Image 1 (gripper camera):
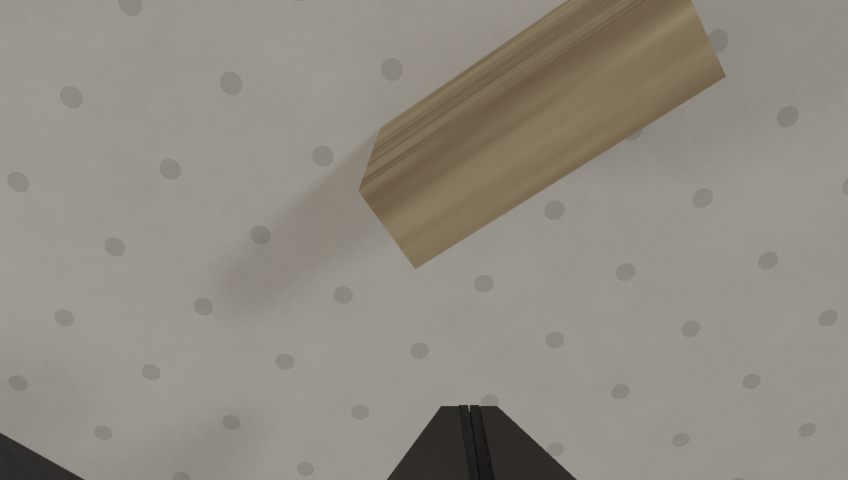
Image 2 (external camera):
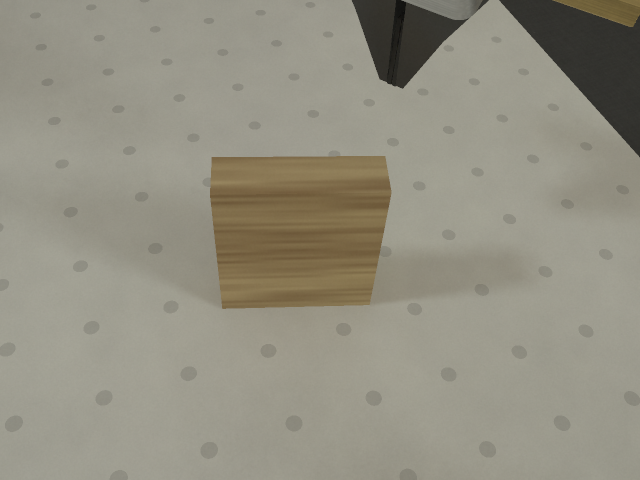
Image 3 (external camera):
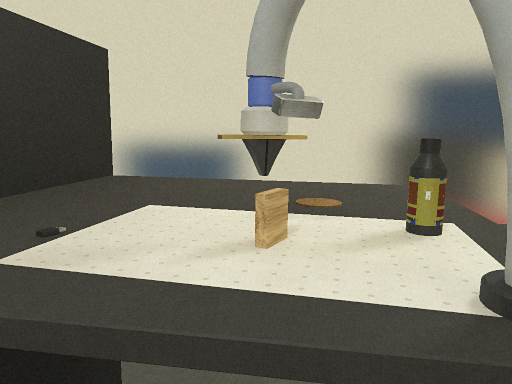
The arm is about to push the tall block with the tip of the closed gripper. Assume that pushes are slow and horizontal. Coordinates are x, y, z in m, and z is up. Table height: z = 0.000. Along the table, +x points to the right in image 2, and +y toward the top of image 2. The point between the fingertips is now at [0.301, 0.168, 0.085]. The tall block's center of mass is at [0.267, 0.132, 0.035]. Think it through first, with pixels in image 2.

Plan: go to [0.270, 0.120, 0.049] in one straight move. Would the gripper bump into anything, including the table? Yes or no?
Path of the gripper's tip: [397, 78] to [305, 240]
Height above the table: 0.085 m to 0.049 m
After 0.029 m, a finger hits the tall block at [355, 157].
Answer: Yes
